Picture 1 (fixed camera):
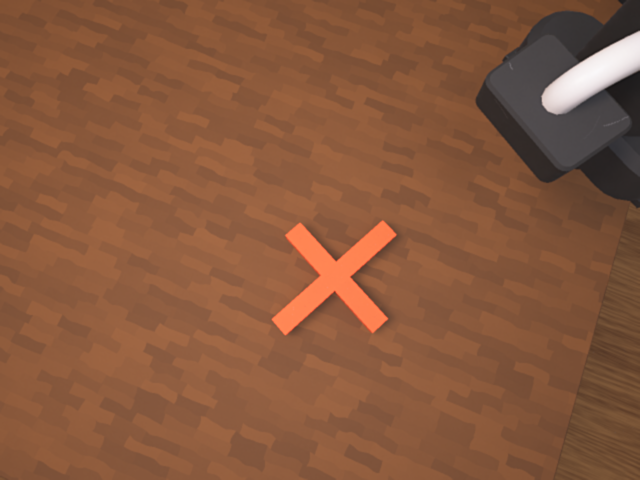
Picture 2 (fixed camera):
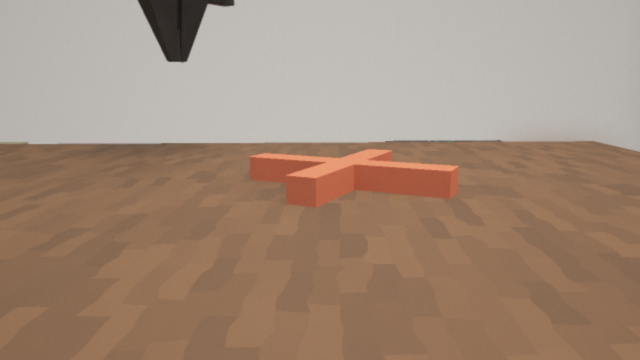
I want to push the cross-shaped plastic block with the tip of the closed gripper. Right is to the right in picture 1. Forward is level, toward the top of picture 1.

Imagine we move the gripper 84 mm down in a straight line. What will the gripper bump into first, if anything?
The table
